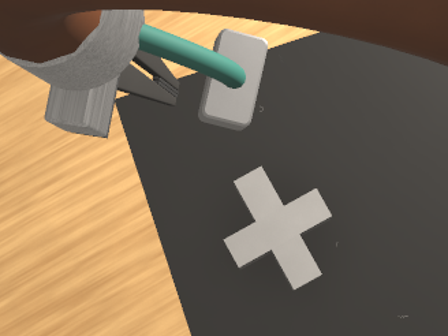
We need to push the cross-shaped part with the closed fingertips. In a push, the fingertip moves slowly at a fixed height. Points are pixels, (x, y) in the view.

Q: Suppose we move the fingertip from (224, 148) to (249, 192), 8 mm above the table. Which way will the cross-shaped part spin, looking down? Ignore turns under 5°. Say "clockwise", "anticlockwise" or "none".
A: none
